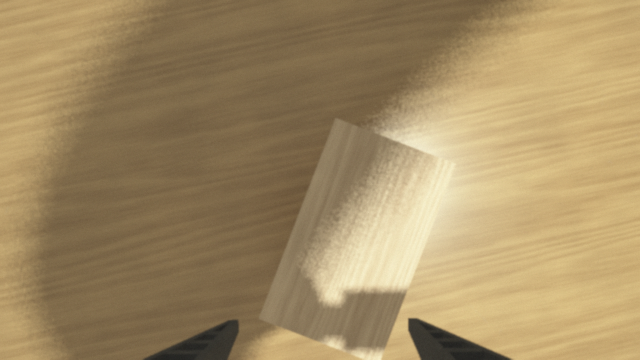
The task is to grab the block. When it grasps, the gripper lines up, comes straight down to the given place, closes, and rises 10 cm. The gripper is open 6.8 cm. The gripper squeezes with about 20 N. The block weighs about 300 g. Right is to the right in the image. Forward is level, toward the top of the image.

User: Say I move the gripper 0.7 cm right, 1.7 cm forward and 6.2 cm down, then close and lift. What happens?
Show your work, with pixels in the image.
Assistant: Open fingertips: (274, 254) and (396, 253)
Their height above the table: 4.7 cm
Way in: a finger hits the block at (417, 262).
Answer: A finger hits the block on the way in.

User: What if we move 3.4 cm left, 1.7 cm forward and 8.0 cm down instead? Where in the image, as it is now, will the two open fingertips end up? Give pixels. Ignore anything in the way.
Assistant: (211, 247) and (323, 246)

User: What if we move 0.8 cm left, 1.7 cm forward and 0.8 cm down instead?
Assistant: (222, 279) and (383, 277)

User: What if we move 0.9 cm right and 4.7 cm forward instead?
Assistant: (260, 207) and (429, 206)

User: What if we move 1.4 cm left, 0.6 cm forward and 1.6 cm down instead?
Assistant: (214, 298) and (367, 296)

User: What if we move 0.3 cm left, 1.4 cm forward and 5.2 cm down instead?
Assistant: (253, 262) and (380, 261)

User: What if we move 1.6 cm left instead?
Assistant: (199, 325) and (368, 324)

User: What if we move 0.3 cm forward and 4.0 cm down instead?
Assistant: (255, 289) and (390, 288)
